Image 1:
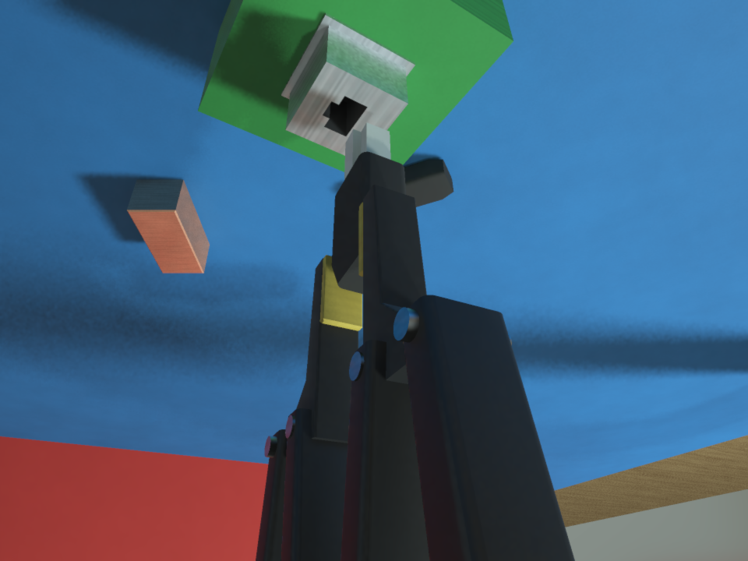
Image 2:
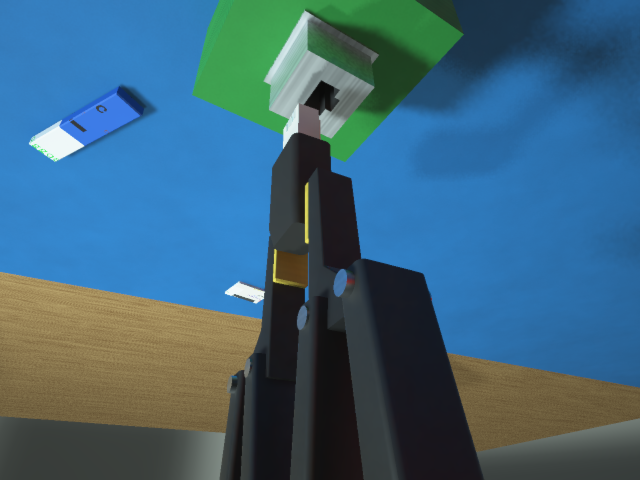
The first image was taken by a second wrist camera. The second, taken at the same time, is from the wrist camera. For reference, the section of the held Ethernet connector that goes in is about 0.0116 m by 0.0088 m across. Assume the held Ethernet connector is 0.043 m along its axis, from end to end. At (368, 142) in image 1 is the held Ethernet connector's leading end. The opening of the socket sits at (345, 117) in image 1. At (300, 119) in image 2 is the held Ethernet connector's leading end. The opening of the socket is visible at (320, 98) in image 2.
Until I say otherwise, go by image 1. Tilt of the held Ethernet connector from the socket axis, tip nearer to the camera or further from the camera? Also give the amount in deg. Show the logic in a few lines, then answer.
If it were straight, the held Ethernet connector would be seen about 42° from end-on
It's seen about 39° from end-on
Its back end leans 42 - 39 = 3° nearer to the camera, so its tip points further from the camera
So: further, 3°

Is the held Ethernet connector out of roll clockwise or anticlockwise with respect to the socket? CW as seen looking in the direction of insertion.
anticlockwise

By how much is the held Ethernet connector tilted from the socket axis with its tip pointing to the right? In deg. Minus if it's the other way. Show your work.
Tip at (368, 142)
10 mm back along its center line: (368, 168)
If it were straight, that would be at (368, 169)
The difference has a component of 0.2 px to the left
At about 3.95 px/mm, that's 0.2 / 3.95 = 0.1 mm
Its back end leans asin(0.1 / 10) = 1° that way, so its tip points to the right
So: 1
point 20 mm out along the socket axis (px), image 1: (344, 169)
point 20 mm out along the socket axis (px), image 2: (321, 142)
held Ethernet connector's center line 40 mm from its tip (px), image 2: (299, 228)
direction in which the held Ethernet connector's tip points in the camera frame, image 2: [-0.02, -0.86, 0.51]
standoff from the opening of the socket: 10.0 mm
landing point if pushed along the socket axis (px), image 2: (301, 98)
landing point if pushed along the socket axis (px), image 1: (368, 117)
